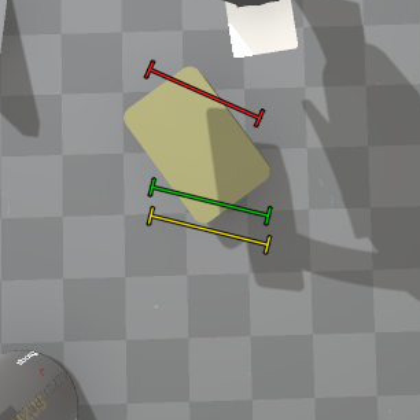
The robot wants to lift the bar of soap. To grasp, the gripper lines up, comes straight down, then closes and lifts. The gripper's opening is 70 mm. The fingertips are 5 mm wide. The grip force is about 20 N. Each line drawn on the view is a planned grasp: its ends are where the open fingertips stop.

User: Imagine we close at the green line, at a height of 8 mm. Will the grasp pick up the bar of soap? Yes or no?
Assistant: No
